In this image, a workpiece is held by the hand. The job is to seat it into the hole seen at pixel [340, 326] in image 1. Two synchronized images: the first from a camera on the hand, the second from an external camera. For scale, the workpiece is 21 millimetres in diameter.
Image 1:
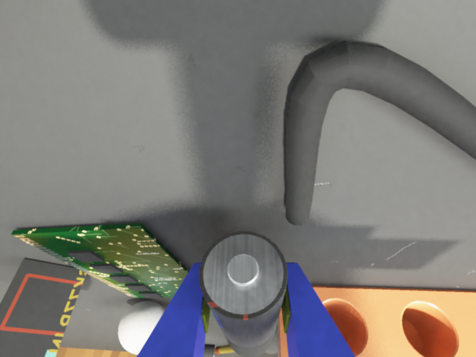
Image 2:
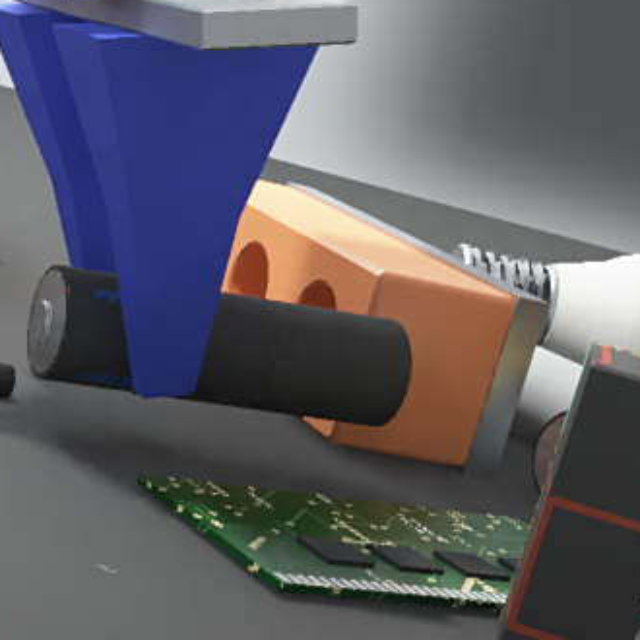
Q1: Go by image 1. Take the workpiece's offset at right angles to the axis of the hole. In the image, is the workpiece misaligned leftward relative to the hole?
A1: Yes

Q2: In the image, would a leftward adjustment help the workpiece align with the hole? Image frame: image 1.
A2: No

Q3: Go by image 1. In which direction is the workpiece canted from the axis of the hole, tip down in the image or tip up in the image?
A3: down

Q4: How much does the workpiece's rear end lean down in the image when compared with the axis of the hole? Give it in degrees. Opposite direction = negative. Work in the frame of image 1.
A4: -2

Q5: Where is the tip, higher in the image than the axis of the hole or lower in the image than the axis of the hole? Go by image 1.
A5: lower

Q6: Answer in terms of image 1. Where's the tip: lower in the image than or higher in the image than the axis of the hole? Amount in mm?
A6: lower, 1.2 mm

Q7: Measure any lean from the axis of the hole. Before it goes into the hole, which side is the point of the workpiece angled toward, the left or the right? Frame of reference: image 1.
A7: It's angled toward the right.
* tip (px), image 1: (250, 329)
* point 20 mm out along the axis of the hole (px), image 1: (354, 317)
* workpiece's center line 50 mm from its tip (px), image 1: (246, 295)
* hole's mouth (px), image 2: (309, 334)
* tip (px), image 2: (384, 373)
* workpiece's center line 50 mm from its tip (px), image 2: (147, 337)
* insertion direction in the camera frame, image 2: [0.94, 0.17, 0.31]
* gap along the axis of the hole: 1.8 mm
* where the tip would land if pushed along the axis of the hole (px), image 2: (392, 375)
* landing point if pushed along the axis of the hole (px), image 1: (250, 329)

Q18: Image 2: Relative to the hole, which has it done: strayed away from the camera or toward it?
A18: toward

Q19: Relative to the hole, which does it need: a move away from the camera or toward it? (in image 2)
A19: away
